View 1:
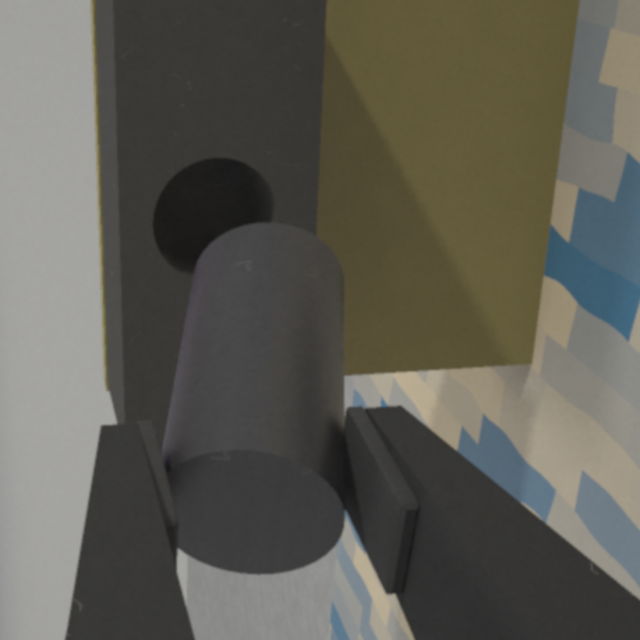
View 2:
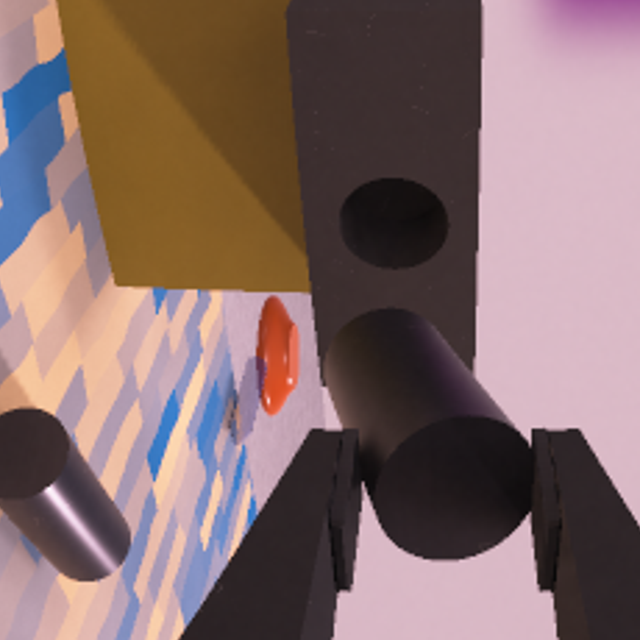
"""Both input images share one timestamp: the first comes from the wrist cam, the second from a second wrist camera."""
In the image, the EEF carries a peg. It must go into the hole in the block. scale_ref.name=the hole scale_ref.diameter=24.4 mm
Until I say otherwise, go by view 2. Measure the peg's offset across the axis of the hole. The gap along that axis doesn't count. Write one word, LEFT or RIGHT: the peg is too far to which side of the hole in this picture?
RIGHT
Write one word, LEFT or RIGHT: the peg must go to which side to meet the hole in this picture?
LEFT
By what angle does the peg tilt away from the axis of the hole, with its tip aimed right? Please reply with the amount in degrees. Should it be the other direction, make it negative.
-13
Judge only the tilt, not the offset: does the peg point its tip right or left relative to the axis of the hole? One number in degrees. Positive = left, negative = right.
13
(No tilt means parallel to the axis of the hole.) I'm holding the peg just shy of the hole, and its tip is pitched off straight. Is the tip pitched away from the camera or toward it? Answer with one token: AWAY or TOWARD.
AWAY
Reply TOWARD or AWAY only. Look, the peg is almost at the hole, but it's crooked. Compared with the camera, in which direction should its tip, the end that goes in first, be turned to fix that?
TOWARD
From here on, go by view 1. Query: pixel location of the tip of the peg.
[267, 285]
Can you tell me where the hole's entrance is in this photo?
[215, 221]
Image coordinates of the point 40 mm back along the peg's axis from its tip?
[250, 480]
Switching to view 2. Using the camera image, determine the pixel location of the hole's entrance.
[393, 225]
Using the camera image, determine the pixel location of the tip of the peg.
[386, 367]
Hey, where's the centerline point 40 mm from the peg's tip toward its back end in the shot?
[446, 471]
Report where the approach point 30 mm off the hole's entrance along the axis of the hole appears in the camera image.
[386, 312]
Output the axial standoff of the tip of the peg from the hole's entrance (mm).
45 mm
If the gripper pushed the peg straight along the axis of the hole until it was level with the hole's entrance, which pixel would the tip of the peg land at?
[396, 226]
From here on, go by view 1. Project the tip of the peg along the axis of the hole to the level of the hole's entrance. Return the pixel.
[211, 219]
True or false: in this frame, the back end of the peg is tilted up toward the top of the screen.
False
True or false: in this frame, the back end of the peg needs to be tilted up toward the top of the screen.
True
